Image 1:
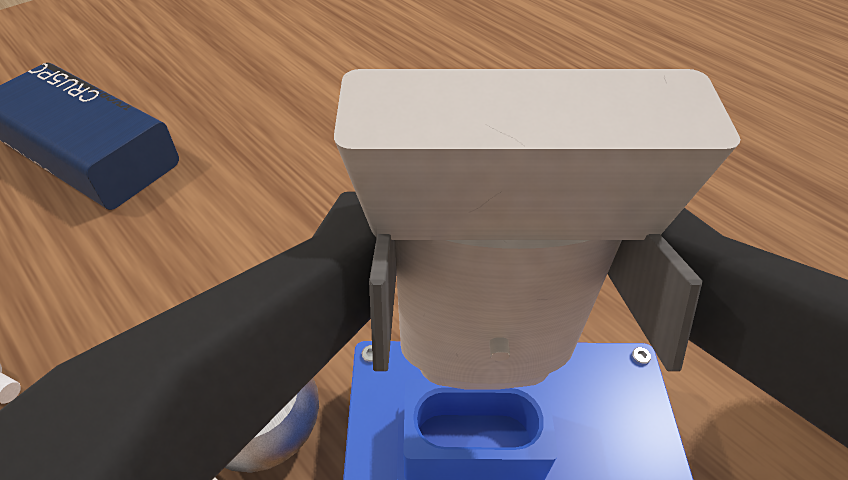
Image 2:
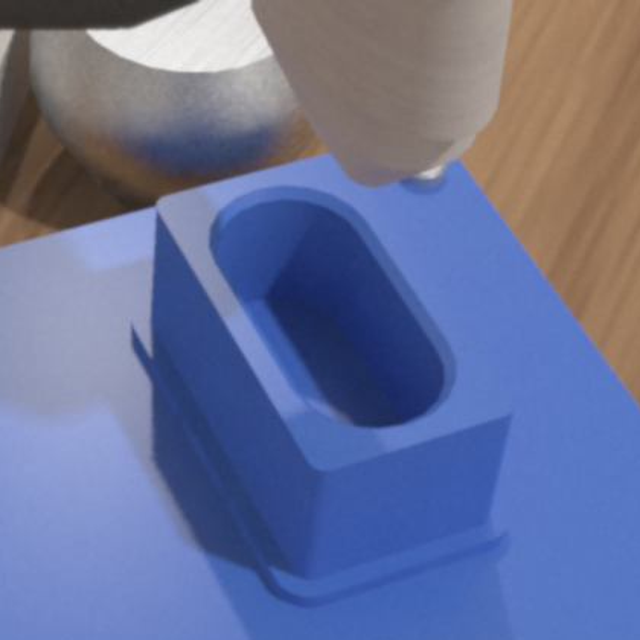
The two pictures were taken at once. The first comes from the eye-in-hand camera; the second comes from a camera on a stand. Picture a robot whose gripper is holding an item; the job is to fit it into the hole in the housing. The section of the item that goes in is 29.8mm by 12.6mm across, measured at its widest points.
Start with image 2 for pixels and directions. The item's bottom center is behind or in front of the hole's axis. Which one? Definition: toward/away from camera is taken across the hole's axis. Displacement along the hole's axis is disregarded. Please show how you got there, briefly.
Image 2: bottom at [353, 140], hole at [330, 301]
Image 1: bottom at [481, 378], hole at [478, 417]
Let g be the gap along the axis, d the offset away from image 2's camera, and s the offset to the right in image 2
s ≈ 0.2 mm
In image 2 it looks 15.1 mm out along the axis: 0.7 g + 0.72 d = 15.1
In image 1 it looks -1.3 mm across the axis (right is positive): -0.96 d + 0.28 s = -1.3
Solving: g = 20.1 mm, d = 1.4 mm
So: behind
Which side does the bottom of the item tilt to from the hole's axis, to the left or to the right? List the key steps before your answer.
Bottom at [353, 140]
10 mm back along its center line: [361, 56]
If it were straight, that would be at [365, 56]
The difference has a component of 3.9 px to the left
At about 11.22 px/mm, that's 3.9 / 11.22 = 0.3 mm
Its back end leans asin(0.3 / 10) = 2° that way, so its bottom points to the right
So: right
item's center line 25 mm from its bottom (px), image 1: [491, 324]
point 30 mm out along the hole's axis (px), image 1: [490, 361]
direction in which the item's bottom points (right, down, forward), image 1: [0.00, 0.63, 0.78]
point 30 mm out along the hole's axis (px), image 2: [361, 68]
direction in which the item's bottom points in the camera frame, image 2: [-0.04, 0.67, 0.74]
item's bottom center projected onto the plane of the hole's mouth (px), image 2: [333, 291]
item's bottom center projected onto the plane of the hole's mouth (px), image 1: [474, 414]
